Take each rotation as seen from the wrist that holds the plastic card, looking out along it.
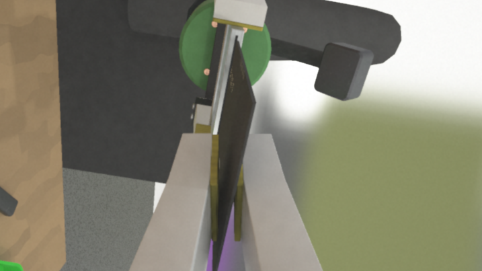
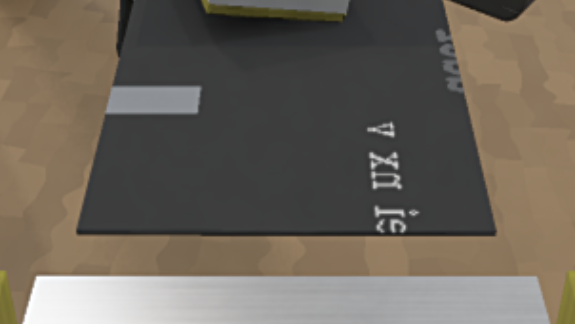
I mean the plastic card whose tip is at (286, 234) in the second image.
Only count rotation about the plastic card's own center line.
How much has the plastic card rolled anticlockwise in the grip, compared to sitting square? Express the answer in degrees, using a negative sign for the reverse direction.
-10
